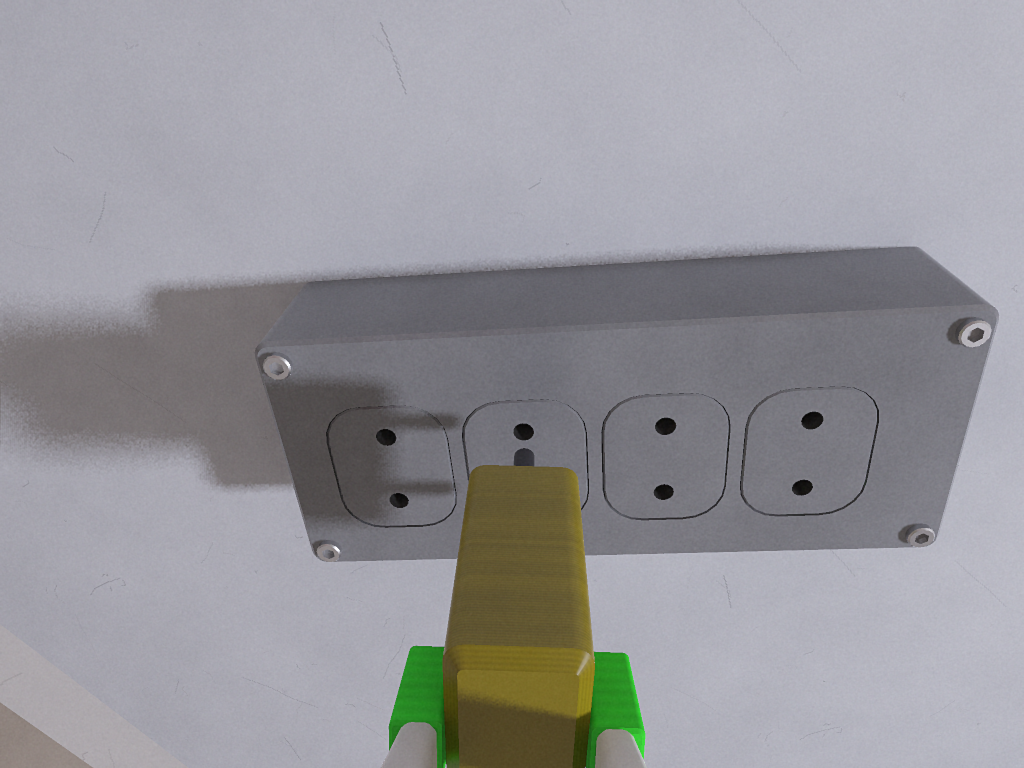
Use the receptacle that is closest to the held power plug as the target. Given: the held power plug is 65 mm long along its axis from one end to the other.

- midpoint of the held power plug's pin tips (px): (523, 492)
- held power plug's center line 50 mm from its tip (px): (518, 677)
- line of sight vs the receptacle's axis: 37°
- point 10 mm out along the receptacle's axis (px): (525, 491)
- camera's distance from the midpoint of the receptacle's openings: 17.4 cm
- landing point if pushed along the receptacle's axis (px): (525, 453)
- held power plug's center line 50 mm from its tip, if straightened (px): (510, 691)

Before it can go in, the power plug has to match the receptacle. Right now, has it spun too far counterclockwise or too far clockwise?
clockwise

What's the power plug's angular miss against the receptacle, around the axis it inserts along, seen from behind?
6 degrees clockwise

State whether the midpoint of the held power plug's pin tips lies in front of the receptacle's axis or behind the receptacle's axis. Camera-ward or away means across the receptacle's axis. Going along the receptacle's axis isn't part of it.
in front

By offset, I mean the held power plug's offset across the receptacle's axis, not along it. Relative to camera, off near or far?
Near

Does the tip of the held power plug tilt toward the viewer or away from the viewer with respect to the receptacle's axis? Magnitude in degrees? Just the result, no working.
away, 4°

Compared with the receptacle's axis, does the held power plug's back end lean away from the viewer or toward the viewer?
toward

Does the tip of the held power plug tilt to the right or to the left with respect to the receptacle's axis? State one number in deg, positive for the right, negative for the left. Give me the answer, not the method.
-1

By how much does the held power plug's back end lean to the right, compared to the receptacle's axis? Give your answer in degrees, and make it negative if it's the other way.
1
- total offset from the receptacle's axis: 3.5 mm
